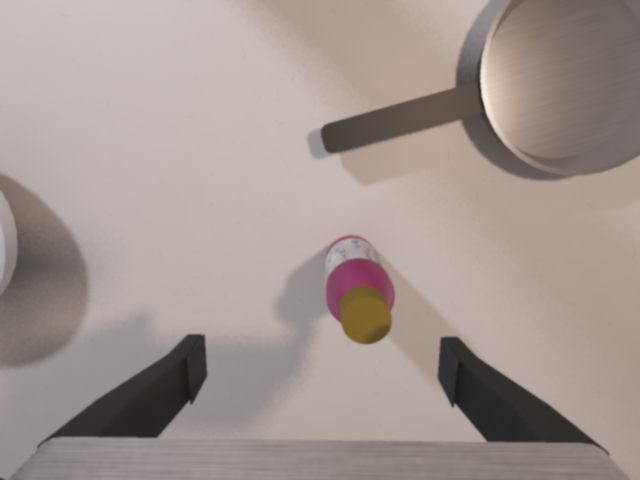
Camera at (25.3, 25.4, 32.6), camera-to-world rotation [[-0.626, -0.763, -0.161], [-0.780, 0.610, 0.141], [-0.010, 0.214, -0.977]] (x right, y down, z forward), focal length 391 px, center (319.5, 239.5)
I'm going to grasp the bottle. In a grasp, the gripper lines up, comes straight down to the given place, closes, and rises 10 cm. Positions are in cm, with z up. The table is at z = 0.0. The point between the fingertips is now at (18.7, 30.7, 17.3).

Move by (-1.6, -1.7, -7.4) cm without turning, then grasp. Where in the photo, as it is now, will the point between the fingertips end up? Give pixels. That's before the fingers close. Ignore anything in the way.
(359, 298)

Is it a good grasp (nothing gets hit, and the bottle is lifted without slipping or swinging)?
Yes.
